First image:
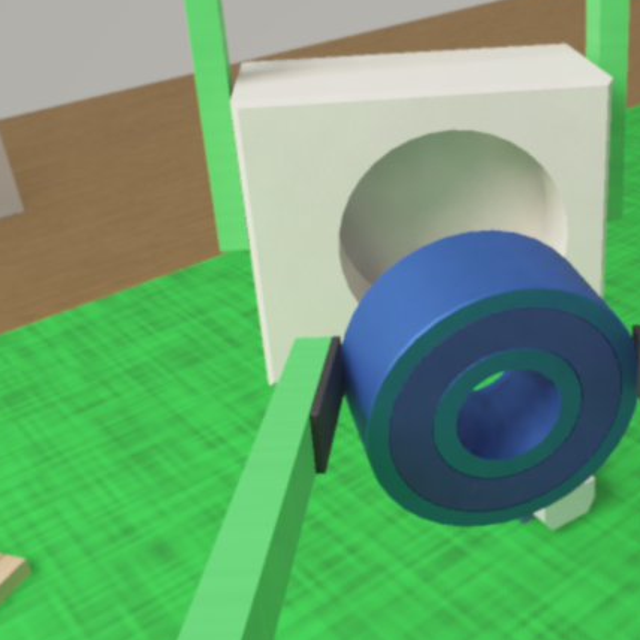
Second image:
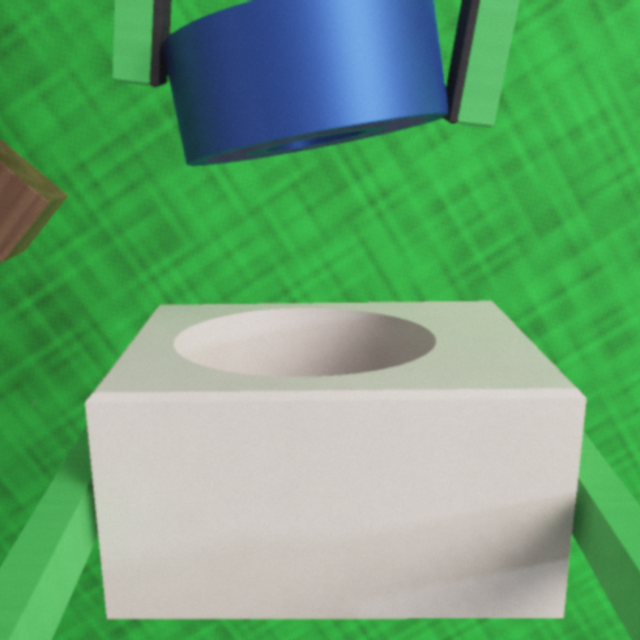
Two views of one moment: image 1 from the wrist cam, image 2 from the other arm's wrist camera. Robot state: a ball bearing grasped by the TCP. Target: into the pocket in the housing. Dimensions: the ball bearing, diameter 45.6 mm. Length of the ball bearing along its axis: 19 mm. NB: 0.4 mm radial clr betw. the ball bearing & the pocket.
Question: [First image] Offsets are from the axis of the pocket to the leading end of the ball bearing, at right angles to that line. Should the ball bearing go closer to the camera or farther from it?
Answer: Closer
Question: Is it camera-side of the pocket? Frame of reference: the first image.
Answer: No.
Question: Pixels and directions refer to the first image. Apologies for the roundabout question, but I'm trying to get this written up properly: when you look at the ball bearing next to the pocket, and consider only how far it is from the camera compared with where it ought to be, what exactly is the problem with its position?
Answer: It's too far from the camera
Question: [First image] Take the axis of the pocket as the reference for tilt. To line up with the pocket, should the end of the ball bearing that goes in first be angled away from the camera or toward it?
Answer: away
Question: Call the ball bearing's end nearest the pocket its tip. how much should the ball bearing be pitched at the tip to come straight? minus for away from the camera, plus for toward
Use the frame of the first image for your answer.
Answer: -8°
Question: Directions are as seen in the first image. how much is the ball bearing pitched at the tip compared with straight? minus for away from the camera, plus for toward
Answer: +8°
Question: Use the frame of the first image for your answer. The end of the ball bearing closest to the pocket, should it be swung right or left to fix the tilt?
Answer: It should be swung right.
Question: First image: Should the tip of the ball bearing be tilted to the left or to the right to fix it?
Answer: The tip should be tilted to the right.
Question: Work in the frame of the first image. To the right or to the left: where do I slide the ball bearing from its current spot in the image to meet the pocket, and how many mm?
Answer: To the right, 4.0 mm
